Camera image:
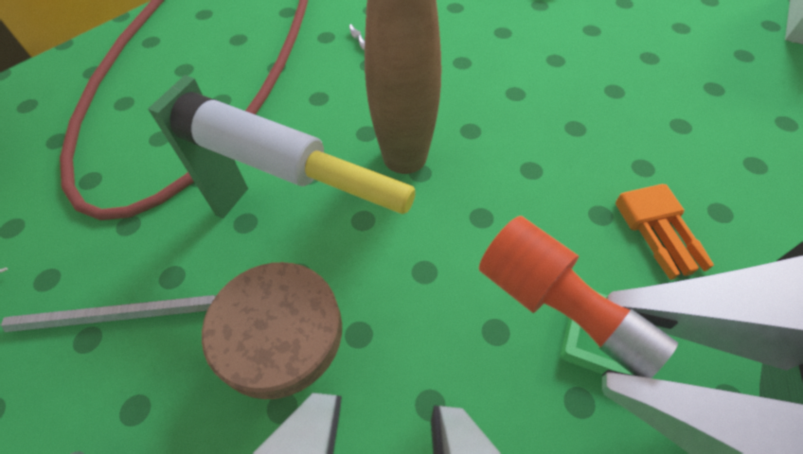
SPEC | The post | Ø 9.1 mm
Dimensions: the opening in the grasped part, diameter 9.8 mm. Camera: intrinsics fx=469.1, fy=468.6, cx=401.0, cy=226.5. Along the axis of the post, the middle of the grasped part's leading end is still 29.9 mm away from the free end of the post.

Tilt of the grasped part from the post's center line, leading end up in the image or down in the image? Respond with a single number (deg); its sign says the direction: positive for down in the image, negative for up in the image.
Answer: -15
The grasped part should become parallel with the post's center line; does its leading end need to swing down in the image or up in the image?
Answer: Down
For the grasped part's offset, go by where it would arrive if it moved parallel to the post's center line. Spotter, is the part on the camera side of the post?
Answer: No
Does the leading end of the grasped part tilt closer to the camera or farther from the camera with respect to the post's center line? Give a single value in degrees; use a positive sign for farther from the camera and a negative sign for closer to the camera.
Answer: 11
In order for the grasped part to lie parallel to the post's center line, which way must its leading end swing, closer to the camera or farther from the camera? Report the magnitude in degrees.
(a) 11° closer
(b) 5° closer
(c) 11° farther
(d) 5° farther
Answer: a
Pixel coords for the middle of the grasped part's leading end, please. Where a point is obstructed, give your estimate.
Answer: [500, 243]
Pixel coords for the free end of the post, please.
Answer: [410, 201]
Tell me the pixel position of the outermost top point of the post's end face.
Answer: [414, 190]
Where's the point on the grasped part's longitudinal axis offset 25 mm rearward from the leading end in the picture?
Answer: [572, 297]
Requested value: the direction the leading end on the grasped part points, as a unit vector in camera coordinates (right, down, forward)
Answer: [-0.71, -0.58, 0.40]
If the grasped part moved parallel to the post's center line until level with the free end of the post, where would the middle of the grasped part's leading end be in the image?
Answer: [410, 208]
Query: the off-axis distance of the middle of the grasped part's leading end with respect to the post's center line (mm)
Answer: 3.8
